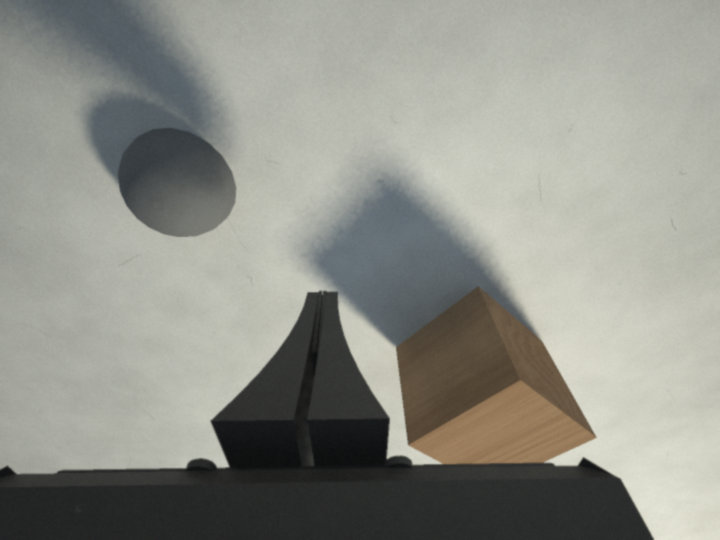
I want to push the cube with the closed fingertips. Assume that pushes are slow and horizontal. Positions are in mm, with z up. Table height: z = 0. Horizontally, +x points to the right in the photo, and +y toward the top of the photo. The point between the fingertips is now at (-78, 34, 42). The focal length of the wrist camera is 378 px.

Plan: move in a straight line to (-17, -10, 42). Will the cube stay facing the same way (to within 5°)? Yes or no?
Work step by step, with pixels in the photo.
The push goes from (324, 312) to (490, 397).
In the photo, it goes mostly right.
The center of mass is at (483, 386). Projected to the push's height, it's at (494, 420).
The push's line passes above the center of mass.
Pushing right, above the center of mass, turns it clockwise.
Answer: No
